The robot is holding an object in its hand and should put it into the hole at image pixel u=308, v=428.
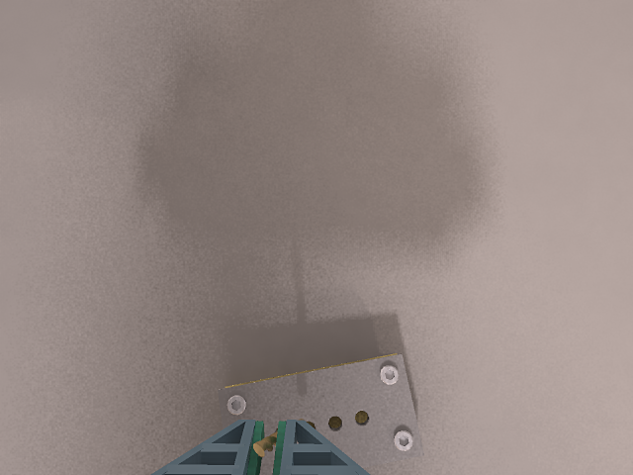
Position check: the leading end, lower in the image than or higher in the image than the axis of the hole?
higher

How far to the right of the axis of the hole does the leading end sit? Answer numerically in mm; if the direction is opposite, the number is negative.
-1.9

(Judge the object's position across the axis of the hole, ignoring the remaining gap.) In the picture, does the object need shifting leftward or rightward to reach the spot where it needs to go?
It needs shifting rightward.

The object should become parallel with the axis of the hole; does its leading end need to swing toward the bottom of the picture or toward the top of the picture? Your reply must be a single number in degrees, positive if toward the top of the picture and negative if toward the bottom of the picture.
2

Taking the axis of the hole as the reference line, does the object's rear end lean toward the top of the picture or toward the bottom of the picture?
up

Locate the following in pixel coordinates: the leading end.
(301, 424)

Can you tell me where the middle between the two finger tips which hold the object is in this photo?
(271, 429)

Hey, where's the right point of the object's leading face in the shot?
(306, 424)

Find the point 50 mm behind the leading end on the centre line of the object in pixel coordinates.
(264, 446)

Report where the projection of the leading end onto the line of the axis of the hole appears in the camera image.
(307, 432)

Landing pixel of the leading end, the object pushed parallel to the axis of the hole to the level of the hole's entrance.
(302, 420)

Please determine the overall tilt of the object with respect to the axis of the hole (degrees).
6°
